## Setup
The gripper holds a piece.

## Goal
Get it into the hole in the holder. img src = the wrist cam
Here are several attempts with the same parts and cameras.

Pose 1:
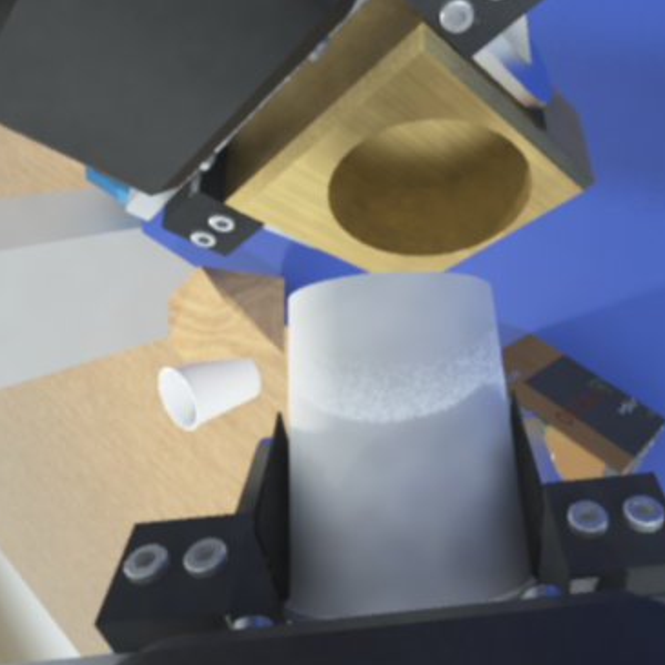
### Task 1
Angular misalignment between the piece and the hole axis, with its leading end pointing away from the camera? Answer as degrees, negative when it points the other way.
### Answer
-18
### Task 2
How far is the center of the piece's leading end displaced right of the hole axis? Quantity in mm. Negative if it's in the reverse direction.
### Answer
-10.1
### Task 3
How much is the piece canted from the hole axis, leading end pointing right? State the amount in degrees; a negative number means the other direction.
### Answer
1
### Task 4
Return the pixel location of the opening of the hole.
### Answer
(431, 198)
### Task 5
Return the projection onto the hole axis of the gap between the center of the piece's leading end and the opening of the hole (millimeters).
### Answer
28.3

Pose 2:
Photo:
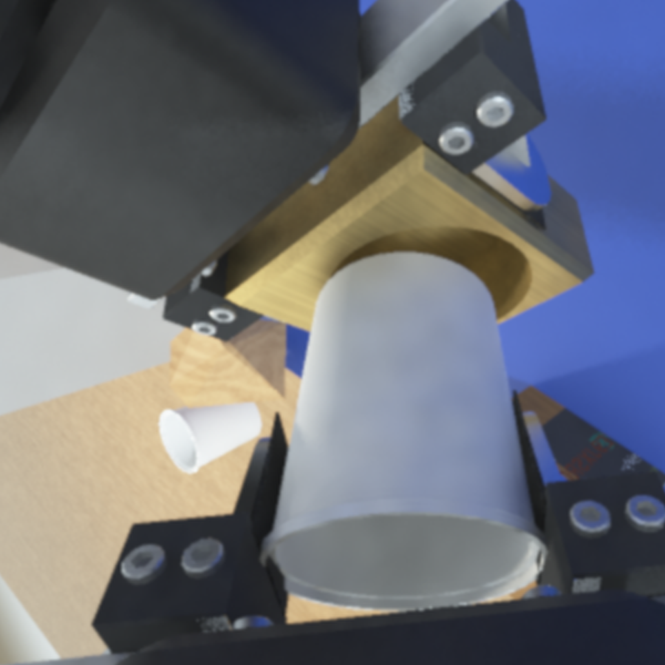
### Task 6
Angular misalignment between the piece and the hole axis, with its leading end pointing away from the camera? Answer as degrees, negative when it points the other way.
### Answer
11
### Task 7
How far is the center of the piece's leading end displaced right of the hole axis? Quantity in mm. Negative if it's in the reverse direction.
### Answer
-6.2
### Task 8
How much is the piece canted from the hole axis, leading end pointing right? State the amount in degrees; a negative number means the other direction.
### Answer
3
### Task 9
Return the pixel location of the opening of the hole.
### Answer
(431, 291)
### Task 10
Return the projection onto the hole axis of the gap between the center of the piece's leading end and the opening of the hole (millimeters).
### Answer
6.2

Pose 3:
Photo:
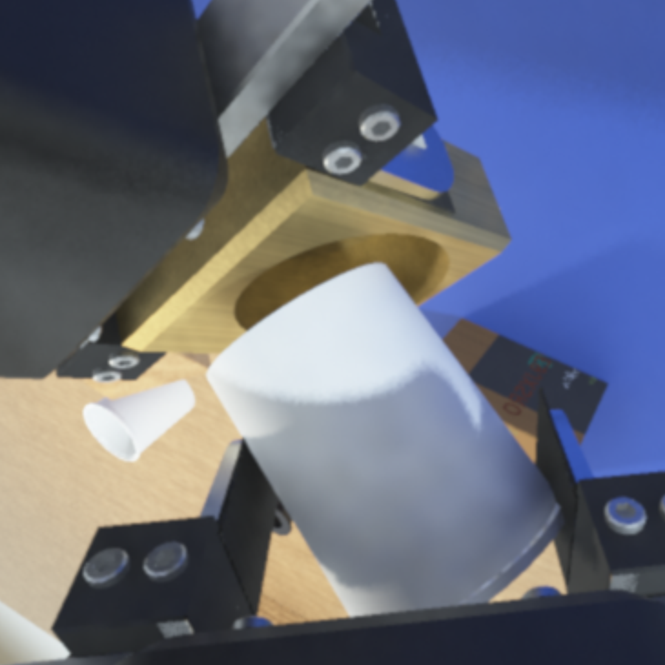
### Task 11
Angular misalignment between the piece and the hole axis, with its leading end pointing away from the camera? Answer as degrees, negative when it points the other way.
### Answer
-12
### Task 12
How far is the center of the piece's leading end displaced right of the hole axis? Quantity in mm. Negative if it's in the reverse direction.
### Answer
-10.2
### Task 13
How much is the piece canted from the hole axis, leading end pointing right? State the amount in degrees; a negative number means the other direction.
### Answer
-17
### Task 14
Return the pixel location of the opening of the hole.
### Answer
(346, 293)
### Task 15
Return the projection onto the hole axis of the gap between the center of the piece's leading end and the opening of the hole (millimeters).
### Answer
7.2

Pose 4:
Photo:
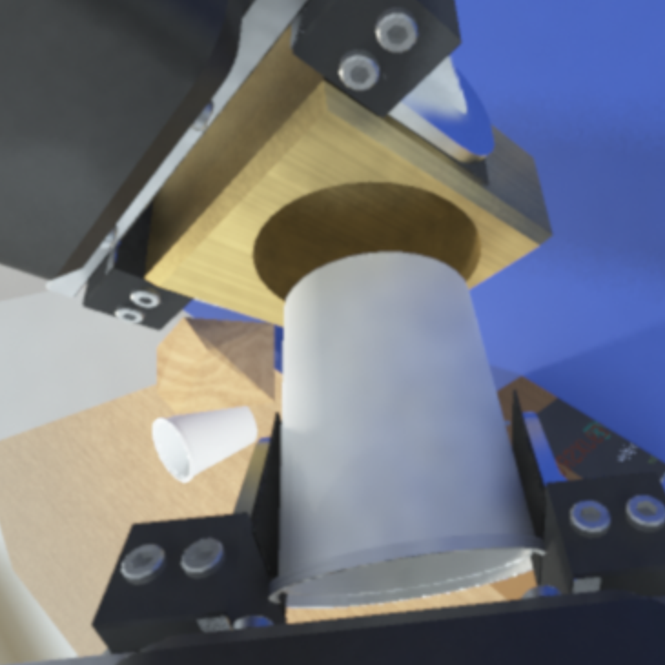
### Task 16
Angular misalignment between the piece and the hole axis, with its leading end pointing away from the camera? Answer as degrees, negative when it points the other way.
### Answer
1
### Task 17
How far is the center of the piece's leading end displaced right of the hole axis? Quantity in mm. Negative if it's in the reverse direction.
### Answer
1.0
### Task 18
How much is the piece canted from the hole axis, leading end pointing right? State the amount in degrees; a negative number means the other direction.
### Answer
-2
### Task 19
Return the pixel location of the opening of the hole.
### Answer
(370, 262)
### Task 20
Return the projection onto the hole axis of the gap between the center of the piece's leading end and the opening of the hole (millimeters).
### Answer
5.7

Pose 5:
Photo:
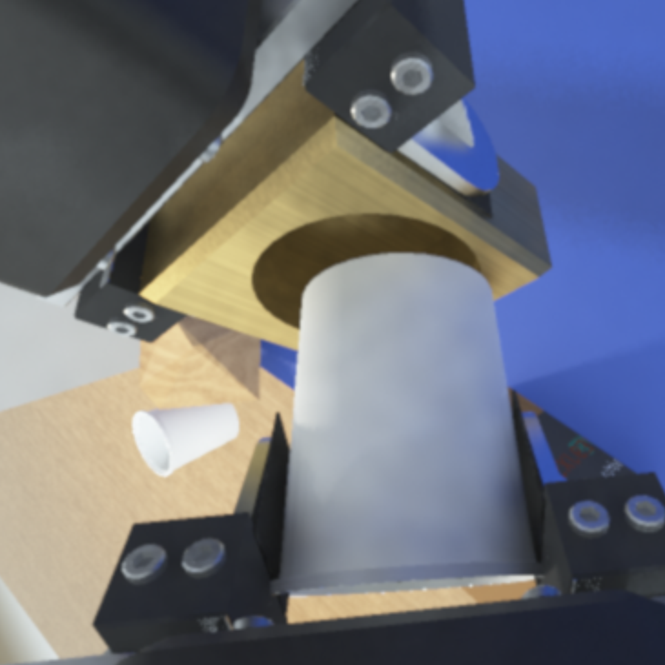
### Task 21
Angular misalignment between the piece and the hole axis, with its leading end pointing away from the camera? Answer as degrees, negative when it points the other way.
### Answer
-4
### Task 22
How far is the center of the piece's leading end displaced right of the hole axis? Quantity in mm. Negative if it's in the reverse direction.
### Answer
5.8
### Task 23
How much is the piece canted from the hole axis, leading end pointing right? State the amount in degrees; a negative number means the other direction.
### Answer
2
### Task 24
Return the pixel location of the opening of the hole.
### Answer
(369, 287)
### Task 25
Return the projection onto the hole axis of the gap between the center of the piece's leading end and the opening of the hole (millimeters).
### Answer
1.6

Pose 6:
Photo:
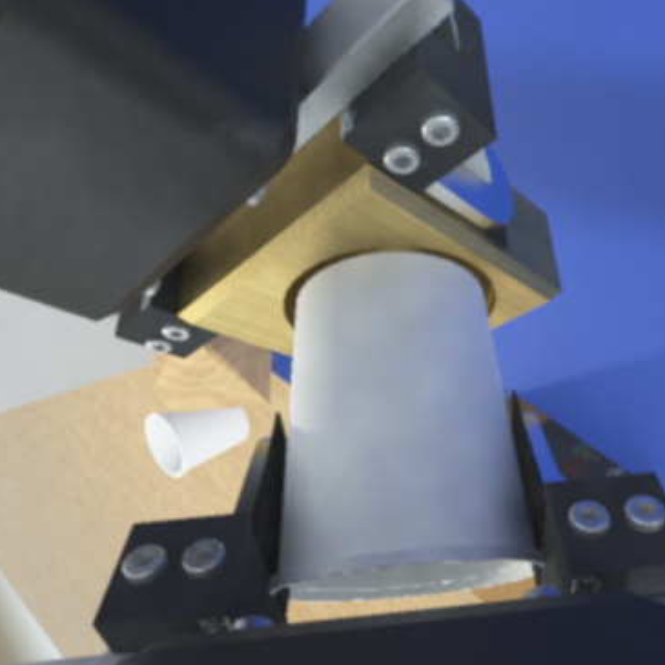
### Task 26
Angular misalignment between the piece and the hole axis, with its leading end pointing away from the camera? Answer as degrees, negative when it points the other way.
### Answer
0
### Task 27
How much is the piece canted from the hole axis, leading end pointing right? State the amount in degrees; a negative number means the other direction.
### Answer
0
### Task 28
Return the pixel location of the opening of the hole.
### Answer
(391, 310)
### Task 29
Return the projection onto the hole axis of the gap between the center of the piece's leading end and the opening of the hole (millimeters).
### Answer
1.2

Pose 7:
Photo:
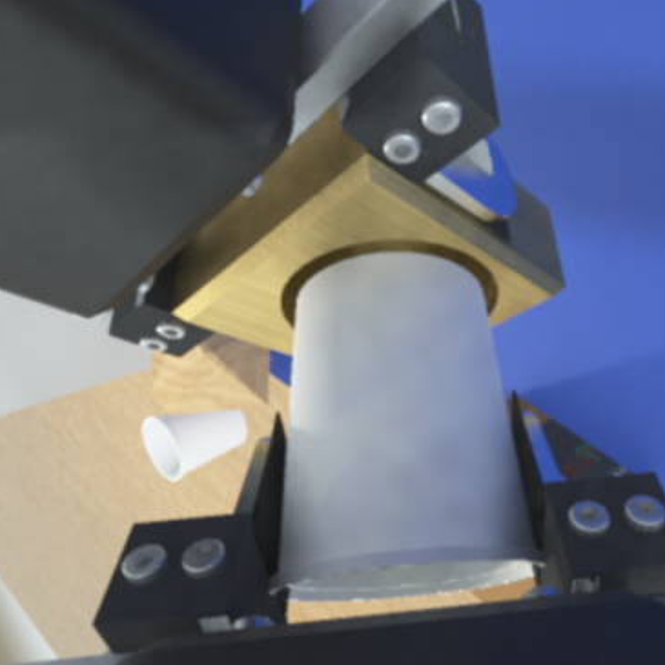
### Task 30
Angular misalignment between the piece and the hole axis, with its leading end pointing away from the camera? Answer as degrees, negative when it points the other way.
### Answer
0
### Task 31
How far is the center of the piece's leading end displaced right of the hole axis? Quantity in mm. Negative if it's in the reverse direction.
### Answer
0.0
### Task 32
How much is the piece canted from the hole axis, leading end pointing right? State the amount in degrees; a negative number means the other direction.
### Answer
0
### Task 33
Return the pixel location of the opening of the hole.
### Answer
(391, 306)
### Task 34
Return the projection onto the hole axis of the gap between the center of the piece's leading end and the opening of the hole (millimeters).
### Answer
0.3

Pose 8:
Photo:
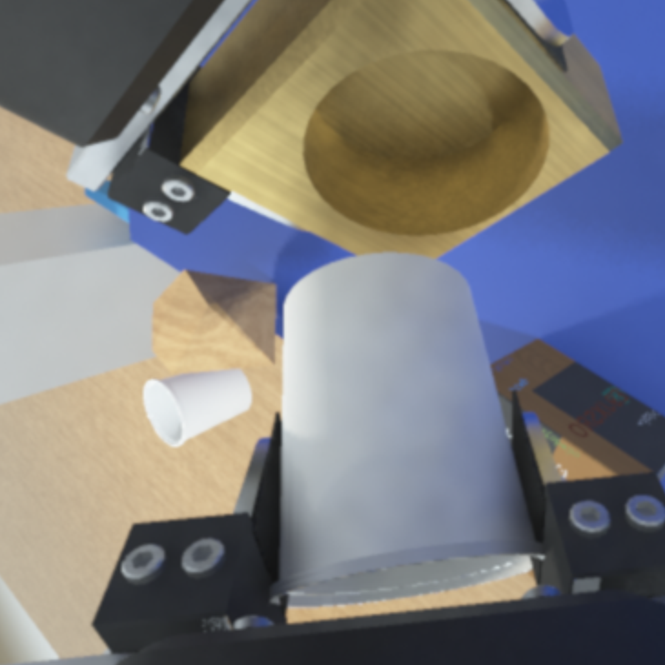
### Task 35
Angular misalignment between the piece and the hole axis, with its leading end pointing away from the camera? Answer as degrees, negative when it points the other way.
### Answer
0
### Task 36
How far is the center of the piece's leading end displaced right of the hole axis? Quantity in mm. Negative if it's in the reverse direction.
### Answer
-11.9
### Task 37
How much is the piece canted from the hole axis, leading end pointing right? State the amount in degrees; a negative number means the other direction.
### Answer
-3
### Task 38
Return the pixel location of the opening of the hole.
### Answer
(427, 159)
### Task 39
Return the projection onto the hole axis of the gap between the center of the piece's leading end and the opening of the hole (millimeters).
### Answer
16.3
